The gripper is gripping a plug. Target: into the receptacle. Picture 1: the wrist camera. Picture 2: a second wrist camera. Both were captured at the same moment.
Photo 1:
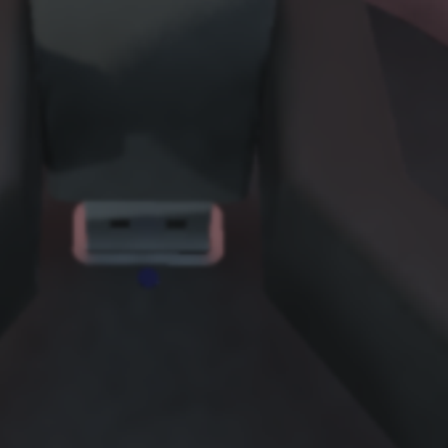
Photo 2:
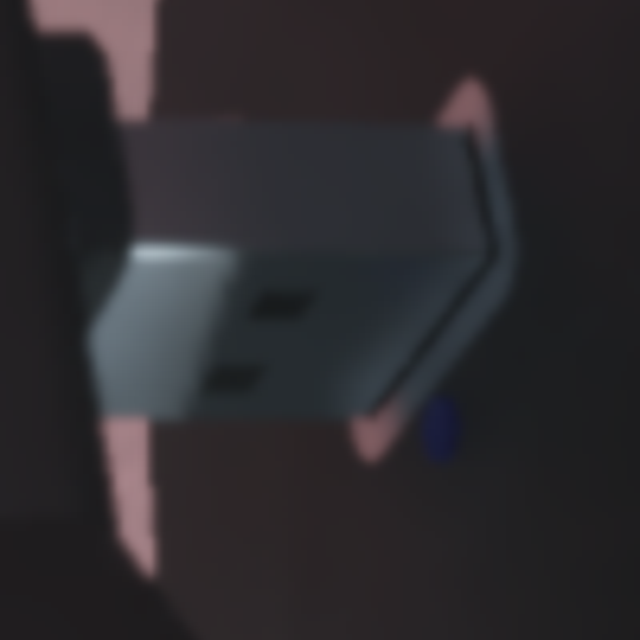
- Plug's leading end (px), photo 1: [147, 232]
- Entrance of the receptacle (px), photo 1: [148, 232]
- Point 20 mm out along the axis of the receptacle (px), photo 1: [150, 121]
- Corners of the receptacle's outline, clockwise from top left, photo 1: [86, 211], [209, 212], [210, 254], [85, 253]
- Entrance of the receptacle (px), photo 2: [420, 277]
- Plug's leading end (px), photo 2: [415, 278]
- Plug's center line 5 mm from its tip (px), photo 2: [267, 276]
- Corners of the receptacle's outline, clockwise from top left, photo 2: [474, 115], [502, 256], [369, 428], [348, 296]
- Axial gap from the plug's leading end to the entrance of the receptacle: 0 mm
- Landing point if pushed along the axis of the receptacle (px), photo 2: [420, 278]
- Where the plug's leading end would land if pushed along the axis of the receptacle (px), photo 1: [147, 232]

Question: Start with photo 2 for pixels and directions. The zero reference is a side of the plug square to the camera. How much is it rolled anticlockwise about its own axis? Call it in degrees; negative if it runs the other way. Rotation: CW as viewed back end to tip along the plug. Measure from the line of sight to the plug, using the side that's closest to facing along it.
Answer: 27

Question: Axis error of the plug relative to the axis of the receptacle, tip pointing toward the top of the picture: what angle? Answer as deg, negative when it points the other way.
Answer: 0

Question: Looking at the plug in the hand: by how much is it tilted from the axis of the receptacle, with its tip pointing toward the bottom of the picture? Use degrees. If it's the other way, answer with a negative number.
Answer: 0

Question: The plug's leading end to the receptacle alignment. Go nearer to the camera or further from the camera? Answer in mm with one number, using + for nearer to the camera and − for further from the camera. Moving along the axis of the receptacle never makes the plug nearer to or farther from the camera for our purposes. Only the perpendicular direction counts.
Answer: 0
